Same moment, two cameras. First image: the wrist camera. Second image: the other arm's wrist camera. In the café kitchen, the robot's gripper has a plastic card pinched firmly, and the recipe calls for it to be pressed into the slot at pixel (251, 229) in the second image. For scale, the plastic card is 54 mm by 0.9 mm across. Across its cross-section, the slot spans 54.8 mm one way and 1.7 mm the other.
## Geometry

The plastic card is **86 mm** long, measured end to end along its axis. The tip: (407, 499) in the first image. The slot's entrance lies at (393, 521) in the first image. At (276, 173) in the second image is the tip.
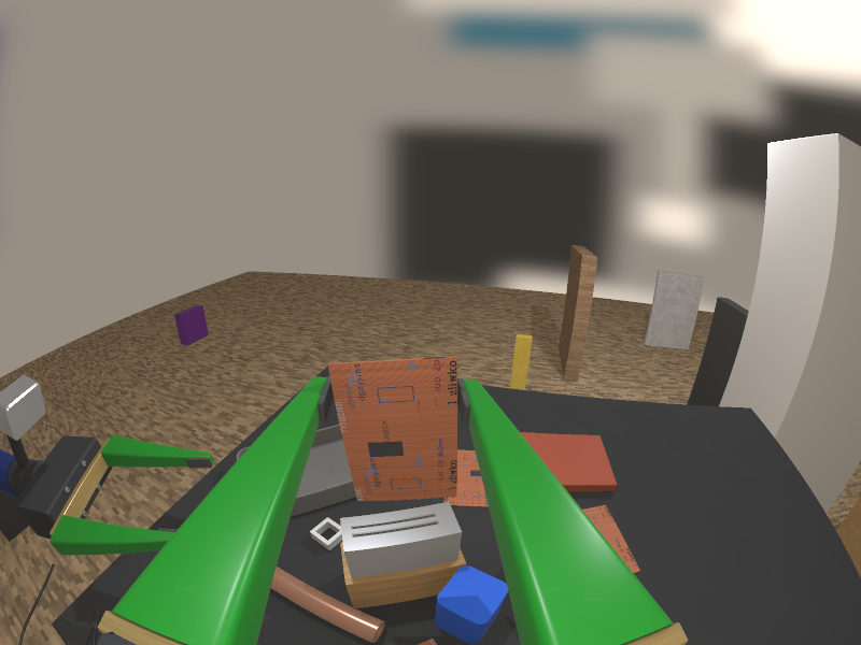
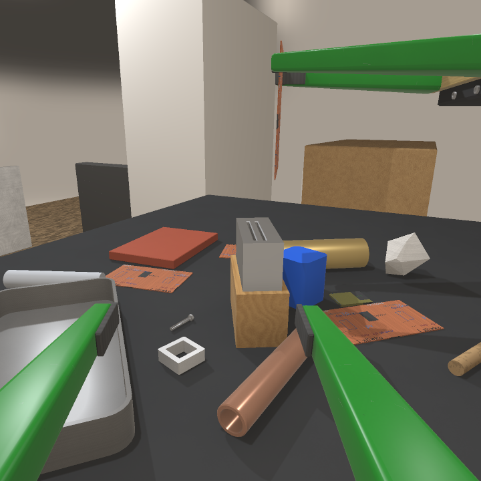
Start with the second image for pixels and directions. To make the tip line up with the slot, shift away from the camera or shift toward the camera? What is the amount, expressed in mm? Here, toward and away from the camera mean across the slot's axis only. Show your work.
The second image: tip at (276, 173), slot at (251, 229)
The first image: tip at (407, 499), slot at (393, 521)
Let g be the gap along the axis, d the offset away from the second image's camera, and s the offset to the right in the second image
s ≈ 17.8 mm
In the second image it looks 43.3 mm out along the axis: 0.96 g + 0.26 d - 0.01 s = 43.3
In the first image it looks 8.2 mm across the axis (right is positive): 1.0 d - 0.01 s = 8.2
Solving: g = 43.0 mm, d = 8.4 mm
Answer: toward, 8.4 mm

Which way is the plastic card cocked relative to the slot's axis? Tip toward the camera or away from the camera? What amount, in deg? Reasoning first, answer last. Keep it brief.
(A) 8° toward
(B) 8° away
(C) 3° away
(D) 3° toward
If it were straight, the plastic card would be seen about 83° from end-on
It's seen about 80° from end-on
Its top leans 83 - 80 = 3° toward the camera, so its tip points away from the camera
Answer: C

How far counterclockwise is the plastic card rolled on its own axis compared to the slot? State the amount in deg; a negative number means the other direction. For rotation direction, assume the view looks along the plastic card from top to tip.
-12
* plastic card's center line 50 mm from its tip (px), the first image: (398, 429)
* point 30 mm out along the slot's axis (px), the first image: (391, 492)
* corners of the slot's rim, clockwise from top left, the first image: (352, 526), (433, 513), (433, 515), (353, 528)
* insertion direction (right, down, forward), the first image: [-0.01, 0.94, 0.34]
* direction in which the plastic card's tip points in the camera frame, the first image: [0.05, 0.93, 0.35]
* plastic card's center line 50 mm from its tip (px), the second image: (279, 102)
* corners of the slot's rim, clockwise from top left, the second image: (247, 221), (249, 221), (256, 239), (253, 240)
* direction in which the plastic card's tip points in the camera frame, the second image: [-0.01, 0.94, 0.35]
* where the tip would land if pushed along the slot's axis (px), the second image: (274, 227)
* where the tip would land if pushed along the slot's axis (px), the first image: (408, 542)
